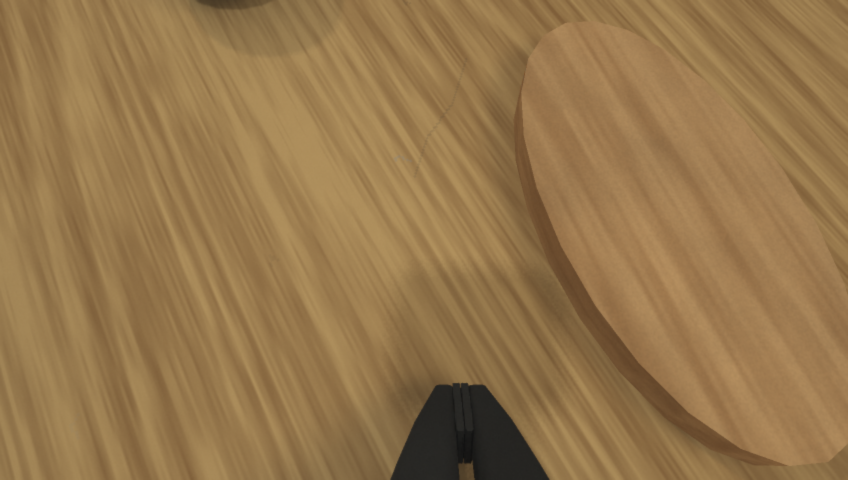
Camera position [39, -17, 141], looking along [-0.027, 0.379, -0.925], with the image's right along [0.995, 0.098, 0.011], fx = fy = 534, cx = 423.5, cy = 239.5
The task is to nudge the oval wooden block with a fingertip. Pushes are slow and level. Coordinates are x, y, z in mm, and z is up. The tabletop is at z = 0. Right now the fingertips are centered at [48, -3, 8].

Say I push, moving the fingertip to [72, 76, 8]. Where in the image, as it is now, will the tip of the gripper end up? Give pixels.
[560, 131]

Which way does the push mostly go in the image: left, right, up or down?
up

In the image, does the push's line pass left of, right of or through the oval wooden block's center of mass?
Left of it

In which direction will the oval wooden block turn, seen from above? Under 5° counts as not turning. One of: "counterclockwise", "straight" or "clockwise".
clockwise
